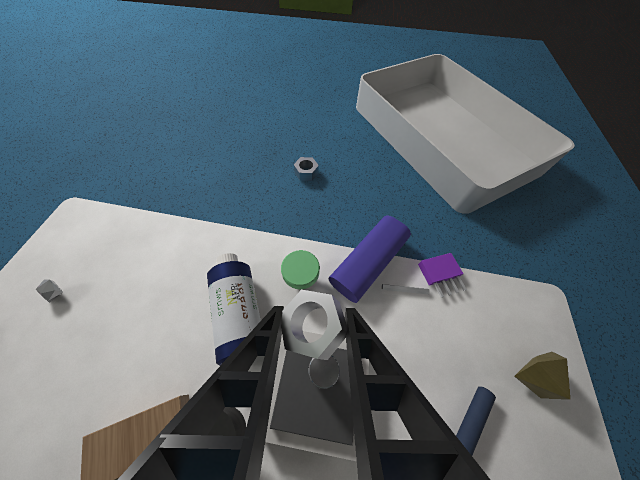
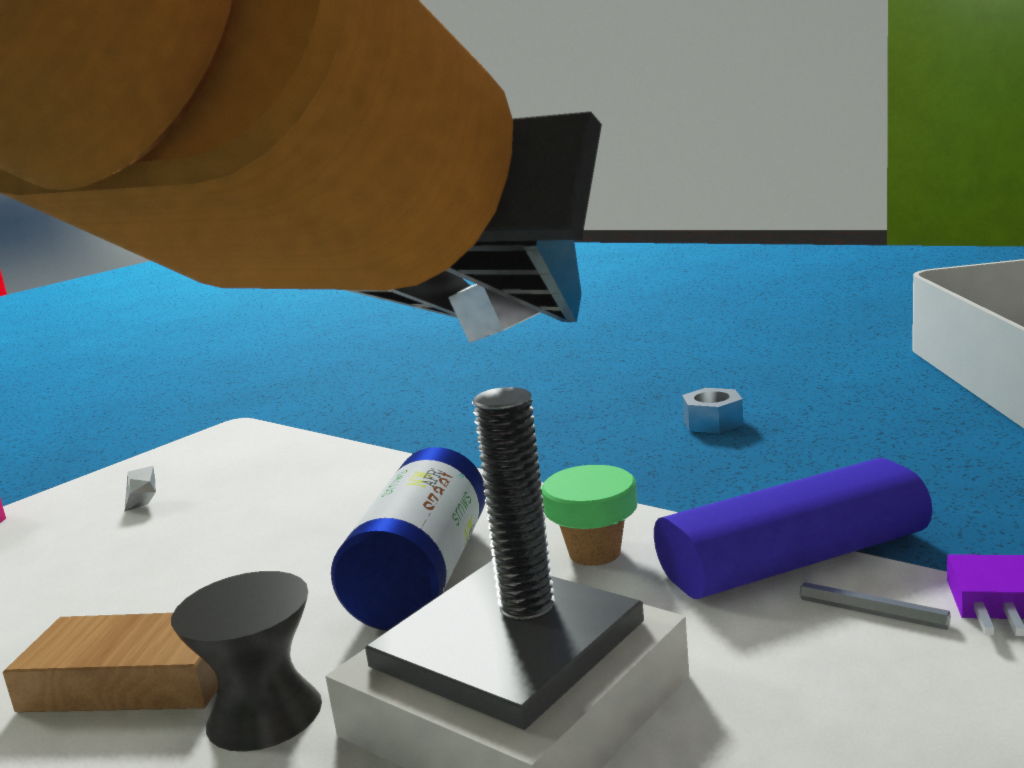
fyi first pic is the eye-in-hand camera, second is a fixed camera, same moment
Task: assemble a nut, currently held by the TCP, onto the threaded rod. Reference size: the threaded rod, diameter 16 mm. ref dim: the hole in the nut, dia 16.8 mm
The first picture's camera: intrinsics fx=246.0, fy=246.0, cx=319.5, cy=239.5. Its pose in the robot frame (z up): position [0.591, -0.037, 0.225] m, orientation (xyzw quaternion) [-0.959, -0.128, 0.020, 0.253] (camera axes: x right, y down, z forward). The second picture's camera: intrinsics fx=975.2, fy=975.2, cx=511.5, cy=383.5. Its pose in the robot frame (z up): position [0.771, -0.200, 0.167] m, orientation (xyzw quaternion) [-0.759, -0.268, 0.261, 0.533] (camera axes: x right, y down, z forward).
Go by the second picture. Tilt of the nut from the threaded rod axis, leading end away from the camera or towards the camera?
Towards

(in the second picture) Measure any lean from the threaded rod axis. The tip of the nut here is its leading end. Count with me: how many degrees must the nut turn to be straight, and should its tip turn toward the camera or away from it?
10 degrees, away from the camera.

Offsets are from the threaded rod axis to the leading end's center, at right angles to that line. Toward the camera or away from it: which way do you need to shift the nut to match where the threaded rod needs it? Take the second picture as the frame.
Toward

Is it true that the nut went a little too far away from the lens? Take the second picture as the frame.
Yes

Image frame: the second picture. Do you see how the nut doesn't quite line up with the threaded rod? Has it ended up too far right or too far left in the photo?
It's ended up too far right.

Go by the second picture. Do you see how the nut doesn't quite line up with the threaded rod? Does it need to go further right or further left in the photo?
It needs to go further left.

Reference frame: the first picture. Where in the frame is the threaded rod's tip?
[324, 370]

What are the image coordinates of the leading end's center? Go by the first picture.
[319, 326]

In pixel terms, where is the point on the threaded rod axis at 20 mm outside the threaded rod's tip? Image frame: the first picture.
[326, 368]

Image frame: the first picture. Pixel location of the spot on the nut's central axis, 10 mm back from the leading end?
[311, 322]

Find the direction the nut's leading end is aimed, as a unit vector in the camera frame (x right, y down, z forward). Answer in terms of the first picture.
[0.32, 0.45, 0.83]

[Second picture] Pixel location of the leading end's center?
[517, 320]

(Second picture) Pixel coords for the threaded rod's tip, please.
[501, 396]

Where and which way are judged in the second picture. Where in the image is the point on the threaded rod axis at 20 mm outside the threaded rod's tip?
[493, 321]

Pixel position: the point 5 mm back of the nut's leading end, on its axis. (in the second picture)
[510, 303]

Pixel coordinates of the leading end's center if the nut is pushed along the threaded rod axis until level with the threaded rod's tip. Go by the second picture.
[523, 375]

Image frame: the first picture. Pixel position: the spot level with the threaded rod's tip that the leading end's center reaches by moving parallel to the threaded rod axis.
[318, 332]
